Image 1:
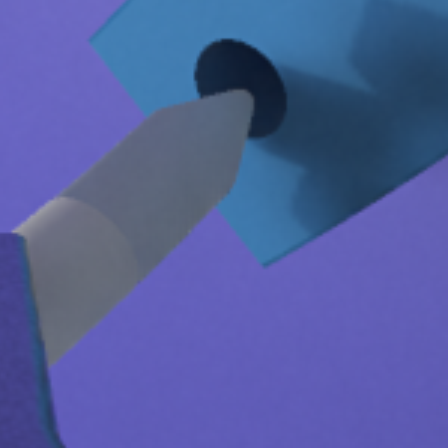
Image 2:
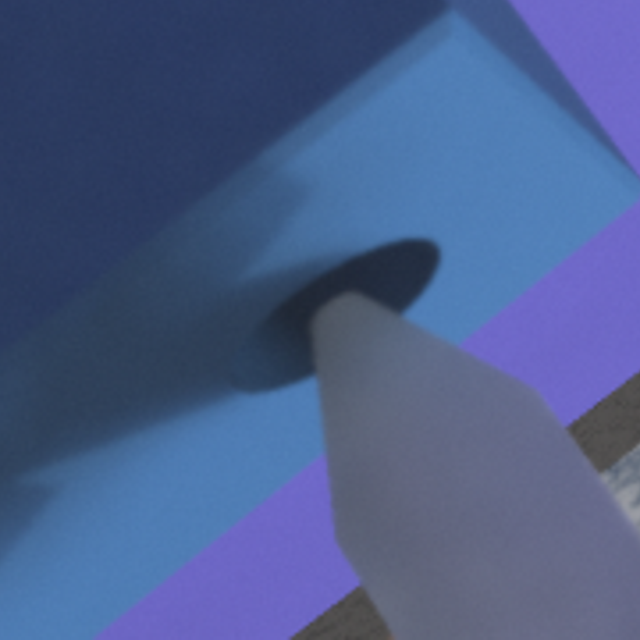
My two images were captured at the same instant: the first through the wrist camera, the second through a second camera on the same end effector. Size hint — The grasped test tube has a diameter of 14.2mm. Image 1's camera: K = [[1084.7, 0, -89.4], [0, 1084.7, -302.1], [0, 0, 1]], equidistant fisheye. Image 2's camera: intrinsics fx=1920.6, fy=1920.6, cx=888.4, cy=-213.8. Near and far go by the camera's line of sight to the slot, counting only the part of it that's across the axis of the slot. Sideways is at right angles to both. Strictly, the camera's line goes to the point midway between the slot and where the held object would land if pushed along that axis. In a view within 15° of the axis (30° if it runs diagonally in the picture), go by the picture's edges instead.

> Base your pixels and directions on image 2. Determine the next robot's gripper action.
Tilt the grasped test tube's back end 6.1° away from the camera, pivoting on its tip. Shift the grasped test tube 1.5 mm away from the camera. Then guide it straight in.
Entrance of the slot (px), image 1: (239, 89)
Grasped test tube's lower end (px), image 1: (243, 100)
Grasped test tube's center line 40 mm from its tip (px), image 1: (46, 285)
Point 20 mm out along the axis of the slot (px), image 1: (144, 160)
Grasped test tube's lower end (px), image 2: (336, 313)
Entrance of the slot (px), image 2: (338, 316)
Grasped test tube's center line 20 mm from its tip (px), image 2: (506, 565)
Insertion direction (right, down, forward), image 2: [-0.61, -0.68, 0.40]
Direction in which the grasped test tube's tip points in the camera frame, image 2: [-0.63, -0.61, 0.48]
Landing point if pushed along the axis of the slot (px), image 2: (334, 308)
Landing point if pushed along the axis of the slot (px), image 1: (244, 99)
